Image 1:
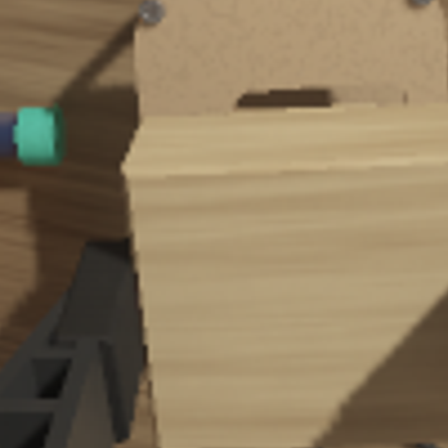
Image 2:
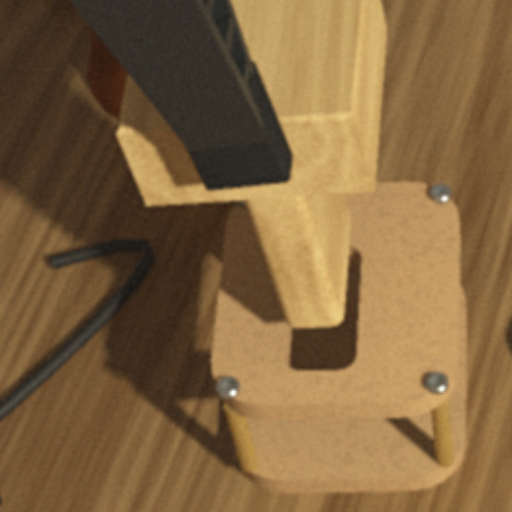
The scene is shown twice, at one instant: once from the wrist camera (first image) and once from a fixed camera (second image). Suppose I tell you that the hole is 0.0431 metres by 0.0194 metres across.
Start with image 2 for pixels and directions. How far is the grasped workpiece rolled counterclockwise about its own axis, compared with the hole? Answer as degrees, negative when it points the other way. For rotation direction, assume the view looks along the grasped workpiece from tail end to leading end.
-1

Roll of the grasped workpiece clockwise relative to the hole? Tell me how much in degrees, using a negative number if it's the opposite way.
+1

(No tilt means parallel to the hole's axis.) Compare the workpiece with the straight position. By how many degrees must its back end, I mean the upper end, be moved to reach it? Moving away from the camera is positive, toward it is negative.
-2°

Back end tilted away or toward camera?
away

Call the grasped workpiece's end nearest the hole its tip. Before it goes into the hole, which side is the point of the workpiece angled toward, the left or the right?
It's angled toward the right.

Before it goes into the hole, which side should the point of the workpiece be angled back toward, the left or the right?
It should be angled back toward the left.

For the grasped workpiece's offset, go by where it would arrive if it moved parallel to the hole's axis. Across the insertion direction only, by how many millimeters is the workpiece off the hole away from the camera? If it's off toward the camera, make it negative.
+5 mm

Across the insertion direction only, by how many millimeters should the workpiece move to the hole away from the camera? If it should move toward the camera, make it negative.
-5 mm
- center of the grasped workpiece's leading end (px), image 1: (301, 138)
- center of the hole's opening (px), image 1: (321, 125)
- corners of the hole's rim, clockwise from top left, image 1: (231, 93), (405, 80), (408, 156), (238, 168)
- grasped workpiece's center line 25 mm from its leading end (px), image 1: (302, 177)
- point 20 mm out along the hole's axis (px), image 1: (324, 146)
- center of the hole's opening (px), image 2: (324, 306)
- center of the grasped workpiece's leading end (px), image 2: (319, 269)
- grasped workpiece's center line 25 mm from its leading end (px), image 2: (300, 210)
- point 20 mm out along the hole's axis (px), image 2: (315, 261)
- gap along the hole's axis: 10 mm
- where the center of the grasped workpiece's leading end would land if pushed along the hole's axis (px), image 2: (323, 292)
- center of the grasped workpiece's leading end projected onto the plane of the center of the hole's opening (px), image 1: (301, 127)
